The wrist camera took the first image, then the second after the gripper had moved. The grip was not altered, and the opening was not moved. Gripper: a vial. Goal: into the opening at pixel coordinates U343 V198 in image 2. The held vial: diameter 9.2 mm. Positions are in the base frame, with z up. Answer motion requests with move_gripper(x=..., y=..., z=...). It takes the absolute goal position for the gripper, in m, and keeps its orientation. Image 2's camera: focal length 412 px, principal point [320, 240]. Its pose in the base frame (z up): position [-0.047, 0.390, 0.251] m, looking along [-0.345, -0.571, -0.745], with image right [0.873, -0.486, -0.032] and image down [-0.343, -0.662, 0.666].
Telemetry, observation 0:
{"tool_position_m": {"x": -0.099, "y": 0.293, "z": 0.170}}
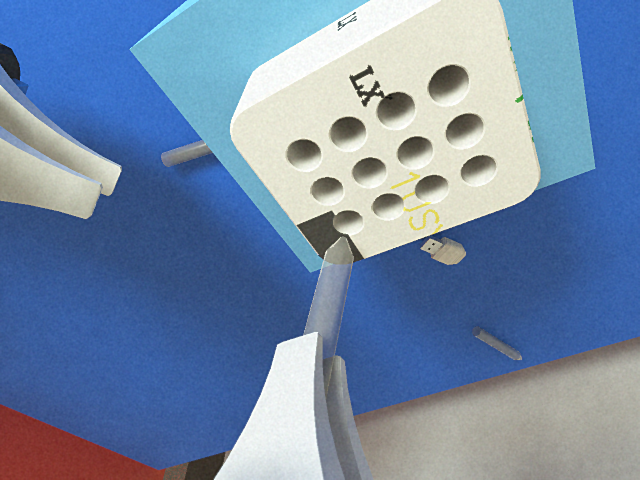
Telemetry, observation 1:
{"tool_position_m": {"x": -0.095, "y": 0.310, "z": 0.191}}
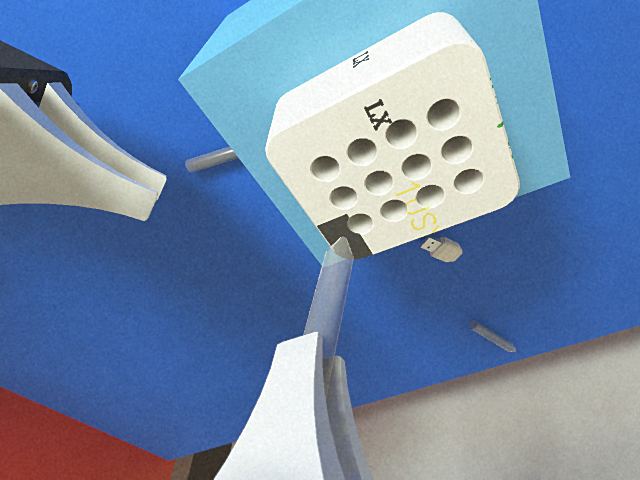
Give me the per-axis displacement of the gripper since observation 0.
{"x": 0.004, "y": 0.017, "z": 0.021}
